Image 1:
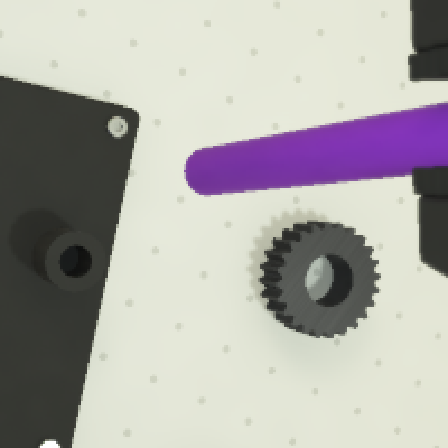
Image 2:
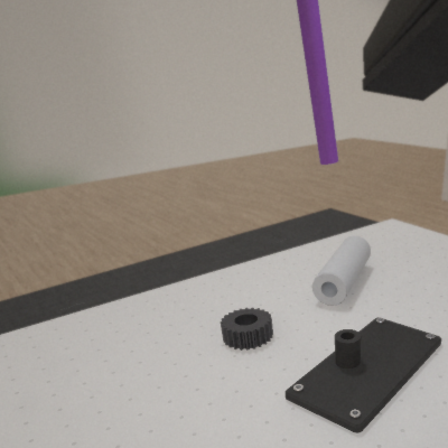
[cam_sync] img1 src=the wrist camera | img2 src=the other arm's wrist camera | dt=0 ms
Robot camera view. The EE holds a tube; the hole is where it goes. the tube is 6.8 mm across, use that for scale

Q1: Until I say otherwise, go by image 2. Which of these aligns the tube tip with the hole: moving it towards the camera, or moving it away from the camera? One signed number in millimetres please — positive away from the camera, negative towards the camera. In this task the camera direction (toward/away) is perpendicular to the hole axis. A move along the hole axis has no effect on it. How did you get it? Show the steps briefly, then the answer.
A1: Image 2: tip at [329, 162], hole at [347, 335]
Image 1: tip at [206, 171], hole at [75, 261]
Let g be the gap along the axis, d the offset away from image 2's camera, and s the offset to the right in image 2
s ≈ -6.8 mm
In image 2 it looks 64.2 mm out along the axis: 0.85 g + 0.53 d + 0.01 s = 64.2
In image 1 it looks -18.0 mm across the axis (down is positive): 0.72 d + 0.69 s = -18.0
Solving: g = 87.1 mm, d = -18.5 mm
Answer: +18.5

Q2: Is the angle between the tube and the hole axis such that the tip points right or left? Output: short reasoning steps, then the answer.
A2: Tip at [329, 162]
30 mm back along its center line: [316, 70]
If it were straight, that would be at [327, 69]
The difference has a component of 10.4 px left
At about 2.97 px/mm, that's 10.4 / 2.97 = 3.5 mm
Its tail end leans asin(3.5 / 30) = 7° that way, so its tip points right
Answer: Right
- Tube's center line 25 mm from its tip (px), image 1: [294, 159]
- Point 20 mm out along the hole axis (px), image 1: [98, 269]
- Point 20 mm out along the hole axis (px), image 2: [347, 300]
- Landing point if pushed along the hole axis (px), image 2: [333, 357]
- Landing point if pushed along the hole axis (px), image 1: [71, 171]

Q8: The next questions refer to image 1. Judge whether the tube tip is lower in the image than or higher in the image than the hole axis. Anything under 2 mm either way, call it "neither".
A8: Higher

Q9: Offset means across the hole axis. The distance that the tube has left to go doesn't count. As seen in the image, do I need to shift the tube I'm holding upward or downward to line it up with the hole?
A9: downward
